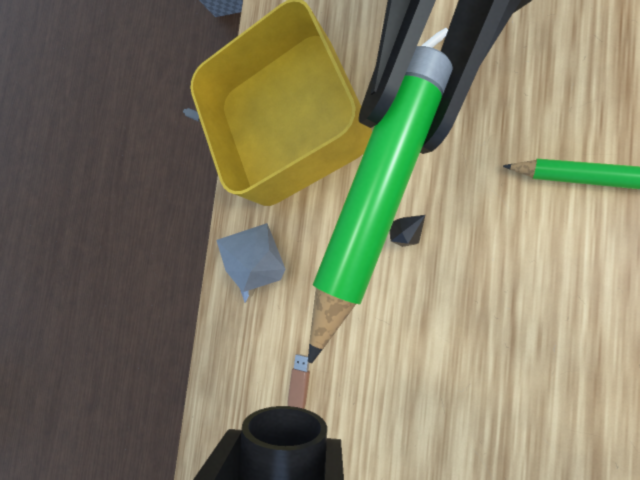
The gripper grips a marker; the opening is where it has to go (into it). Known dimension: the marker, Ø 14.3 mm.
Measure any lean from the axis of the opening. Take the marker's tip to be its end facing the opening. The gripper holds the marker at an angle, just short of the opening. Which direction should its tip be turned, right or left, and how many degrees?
Right, 17 degrees

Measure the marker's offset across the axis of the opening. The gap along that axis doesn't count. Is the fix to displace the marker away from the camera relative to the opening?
No

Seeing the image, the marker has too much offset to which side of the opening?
The right

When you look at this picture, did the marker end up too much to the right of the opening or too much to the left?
right

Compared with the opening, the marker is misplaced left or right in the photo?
Right
